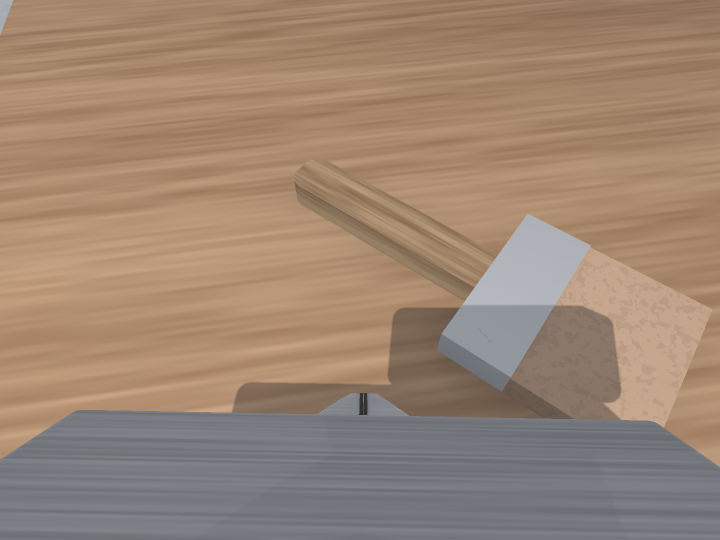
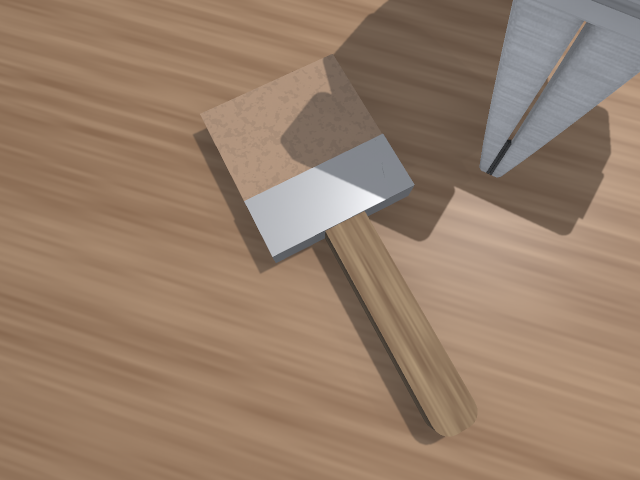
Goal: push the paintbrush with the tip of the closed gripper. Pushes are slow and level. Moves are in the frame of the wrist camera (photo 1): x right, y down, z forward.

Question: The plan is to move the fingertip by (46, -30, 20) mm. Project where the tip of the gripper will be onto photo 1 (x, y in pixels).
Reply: (491, 301)

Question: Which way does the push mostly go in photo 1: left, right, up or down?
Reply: right

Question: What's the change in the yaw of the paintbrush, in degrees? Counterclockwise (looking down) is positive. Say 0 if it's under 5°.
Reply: 0

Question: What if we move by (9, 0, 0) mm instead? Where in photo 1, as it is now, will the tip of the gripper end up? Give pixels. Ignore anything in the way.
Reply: (390, 399)

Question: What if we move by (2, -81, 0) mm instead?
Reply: (368, 147)

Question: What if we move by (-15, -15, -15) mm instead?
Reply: (312, 359)

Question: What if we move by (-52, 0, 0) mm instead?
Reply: (202, 399)
